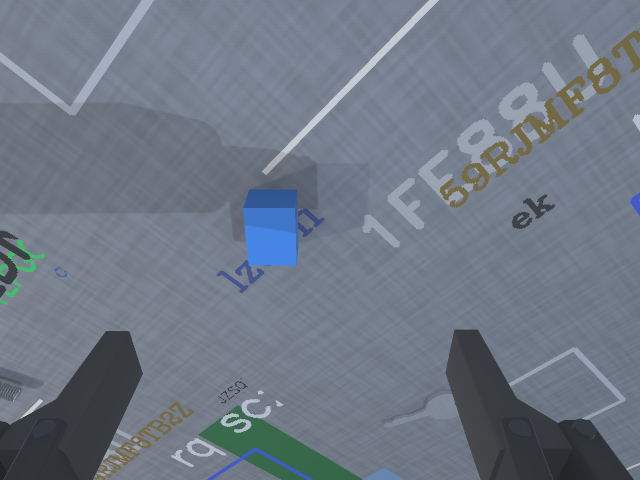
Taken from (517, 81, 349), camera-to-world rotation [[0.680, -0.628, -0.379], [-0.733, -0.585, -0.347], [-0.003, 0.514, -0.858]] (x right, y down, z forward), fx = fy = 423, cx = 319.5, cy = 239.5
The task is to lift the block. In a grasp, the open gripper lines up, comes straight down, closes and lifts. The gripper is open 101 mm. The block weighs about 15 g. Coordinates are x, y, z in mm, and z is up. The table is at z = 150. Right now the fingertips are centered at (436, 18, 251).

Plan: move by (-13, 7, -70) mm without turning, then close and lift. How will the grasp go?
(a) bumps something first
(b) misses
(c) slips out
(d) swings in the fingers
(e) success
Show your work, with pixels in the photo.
Open fingertips: (165, 250) and (380, 249)
Their height above the table: 31 mm
Way in: clear.
Between the pads: nothing. They close 10 mm short of it.
Answer: b
